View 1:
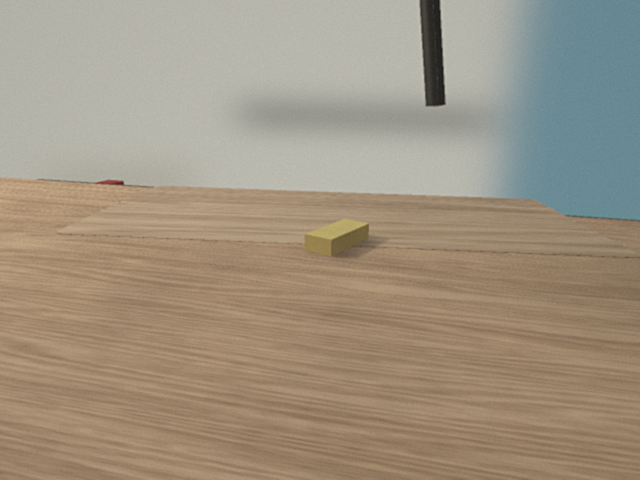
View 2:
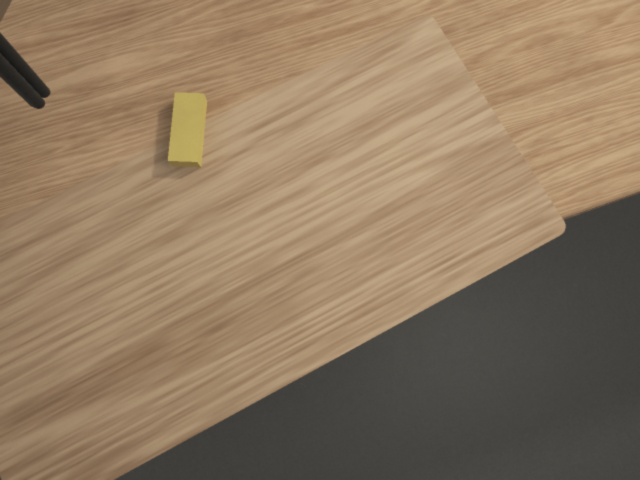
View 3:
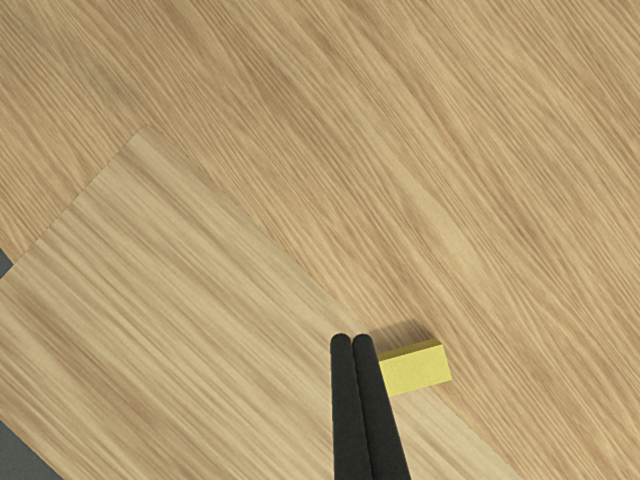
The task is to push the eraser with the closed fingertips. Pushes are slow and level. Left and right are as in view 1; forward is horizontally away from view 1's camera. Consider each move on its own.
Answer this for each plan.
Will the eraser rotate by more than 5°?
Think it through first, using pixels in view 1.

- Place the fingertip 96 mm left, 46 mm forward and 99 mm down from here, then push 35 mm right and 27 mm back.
Center of mass: (338, 236)
Path: (295, 225) to (338, 235)
Looking along the push, its line passes 6 mm left of the center of mass.
Pushing on the left turns it clockwise.
Answer: Yes.

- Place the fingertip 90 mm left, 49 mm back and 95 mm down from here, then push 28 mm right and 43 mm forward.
Center of mass: (338, 236)
Path: (296, 259) to (338, 240)
Looking along the push, its line passes 10 mm right of the center of mass.
Pushing on the right turns it counterclockwise.
Answer: Yes.

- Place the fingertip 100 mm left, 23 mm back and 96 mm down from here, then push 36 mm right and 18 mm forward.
Center of mass: (338, 236)
Path: (284, 248) to (336, 242)
Looking along the push, its line passes 14 mm right of the center of mass.
Pushing on the right turns it counterclockwise.
Answer: Yes.

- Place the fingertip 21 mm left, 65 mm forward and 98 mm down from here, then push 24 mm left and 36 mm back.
Center of mass: (338, 236)
Path: (382, 221) to (357, 232)
Looking along the push, its line passes 4 mm left of the center of mass.
That leaves almost no lever to turn it.
Answer: No.

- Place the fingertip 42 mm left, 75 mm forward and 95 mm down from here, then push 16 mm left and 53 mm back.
Center of mass: (338, 236)
Path: (357, 214) to (341, 230)
The line of the push goes through the center of mass.
That leaves almost no lever to turn it.
Answer: No.

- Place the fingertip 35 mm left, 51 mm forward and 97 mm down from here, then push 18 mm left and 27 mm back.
Center of mass: (338, 236)
Path: (367, 224) to (348, 232)
The line of the push goes through the center of mass.
That leaves almost no lever to turn it.
Answer: No.

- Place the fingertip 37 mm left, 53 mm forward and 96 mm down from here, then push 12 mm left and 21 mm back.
Center of mass: (338, 236)
Path: (365, 222) to (352, 228)
The line of the push goes through the center of mass.
That leaves almost no lever to turn it.
Answer: No.

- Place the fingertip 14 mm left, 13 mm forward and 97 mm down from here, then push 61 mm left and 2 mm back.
Center of mass: (338, 236)
Path: (400, 238) to (320, 236)
The line of the push goes through the center of mass.
The fingertip meets that side 35° from head-on, so it slides along it, and the force ends up right of the center of mass.
That turns it counterclockwise.
Answer: Yes.
